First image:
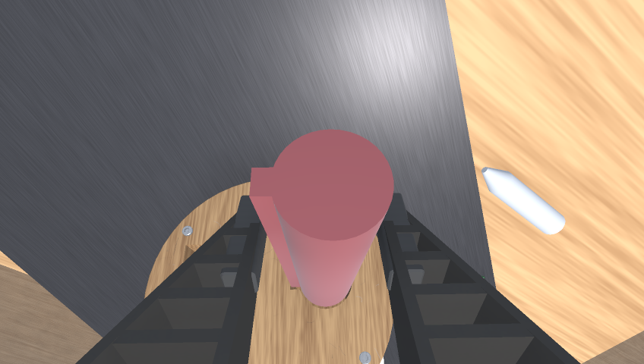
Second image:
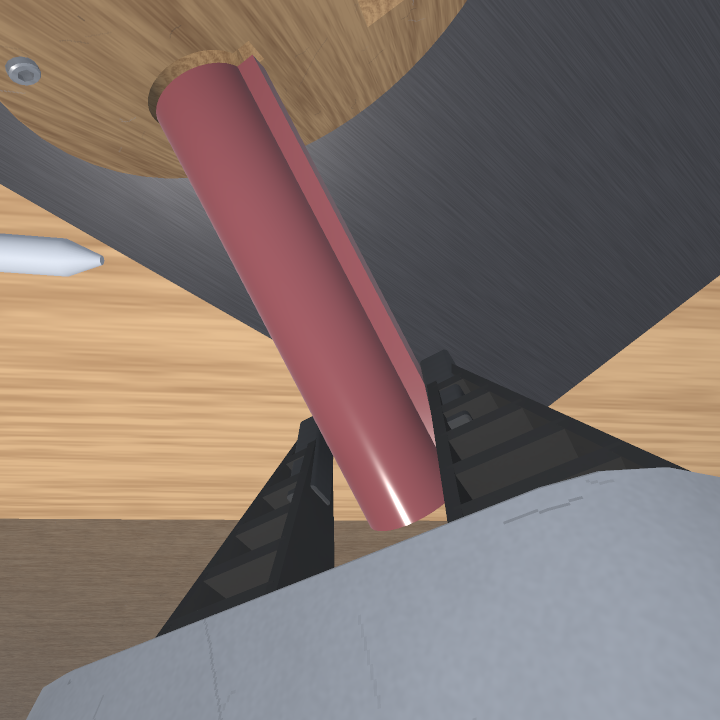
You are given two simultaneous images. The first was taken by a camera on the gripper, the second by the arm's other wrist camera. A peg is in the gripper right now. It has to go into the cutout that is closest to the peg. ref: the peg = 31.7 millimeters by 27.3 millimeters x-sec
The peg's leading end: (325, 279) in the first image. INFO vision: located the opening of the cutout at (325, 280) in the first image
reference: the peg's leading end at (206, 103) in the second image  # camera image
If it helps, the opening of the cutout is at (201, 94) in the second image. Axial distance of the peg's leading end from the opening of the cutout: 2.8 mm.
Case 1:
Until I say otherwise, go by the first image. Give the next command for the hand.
It's lined up and straight, so guide it straight in.

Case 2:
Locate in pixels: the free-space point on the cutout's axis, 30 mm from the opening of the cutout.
(326, 269)

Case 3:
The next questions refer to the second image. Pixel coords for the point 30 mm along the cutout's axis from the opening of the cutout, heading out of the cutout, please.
(252, 192)

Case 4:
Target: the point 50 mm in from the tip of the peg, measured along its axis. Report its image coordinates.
(291, 266)

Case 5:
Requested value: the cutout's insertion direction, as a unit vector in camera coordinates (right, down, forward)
[-0.46, -0.89, 0.00]

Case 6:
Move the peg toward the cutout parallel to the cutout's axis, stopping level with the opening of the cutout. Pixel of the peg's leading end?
(201, 93)

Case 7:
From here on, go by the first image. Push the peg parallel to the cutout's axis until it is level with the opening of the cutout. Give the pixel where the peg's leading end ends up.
(325, 280)
